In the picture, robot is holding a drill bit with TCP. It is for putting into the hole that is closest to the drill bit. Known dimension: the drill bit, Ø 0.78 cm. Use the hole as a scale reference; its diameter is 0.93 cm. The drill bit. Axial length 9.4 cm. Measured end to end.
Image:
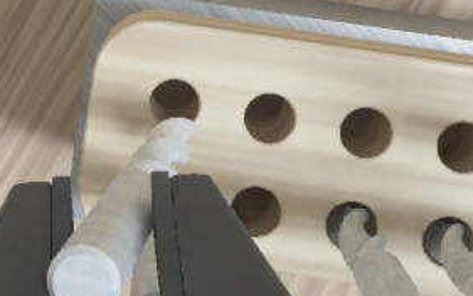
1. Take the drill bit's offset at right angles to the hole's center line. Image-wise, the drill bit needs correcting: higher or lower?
Higher
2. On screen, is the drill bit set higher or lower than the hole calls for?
lower
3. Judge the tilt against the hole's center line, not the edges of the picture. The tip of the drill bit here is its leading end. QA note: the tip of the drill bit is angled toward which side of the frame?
Right
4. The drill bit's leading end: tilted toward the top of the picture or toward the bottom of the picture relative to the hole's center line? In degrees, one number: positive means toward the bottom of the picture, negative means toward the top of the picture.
1
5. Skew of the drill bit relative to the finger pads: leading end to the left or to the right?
Right
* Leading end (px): (176, 134)
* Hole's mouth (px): (174, 104)
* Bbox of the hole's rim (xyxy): [148, 79, 199, 129]
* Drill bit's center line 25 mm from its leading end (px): (159, 160)
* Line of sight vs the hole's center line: 9°
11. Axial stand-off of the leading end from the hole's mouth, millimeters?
Unclear from nearly end-on: probably 0 to 11 mm. A look from the side would settle it.
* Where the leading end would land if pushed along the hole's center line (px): (176, 126)
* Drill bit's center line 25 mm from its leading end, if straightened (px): (177, 162)
